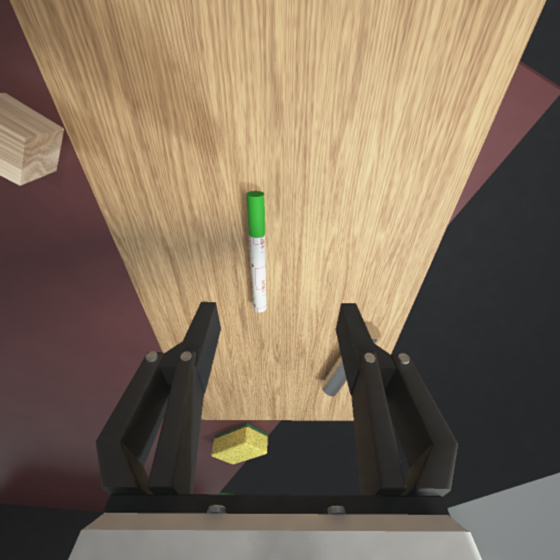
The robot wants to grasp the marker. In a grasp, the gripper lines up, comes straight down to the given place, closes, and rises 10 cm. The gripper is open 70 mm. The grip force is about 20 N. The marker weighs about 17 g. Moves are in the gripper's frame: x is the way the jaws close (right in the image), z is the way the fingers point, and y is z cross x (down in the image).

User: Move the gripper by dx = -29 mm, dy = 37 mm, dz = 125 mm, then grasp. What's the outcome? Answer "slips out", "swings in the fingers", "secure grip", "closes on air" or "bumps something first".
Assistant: secure grip
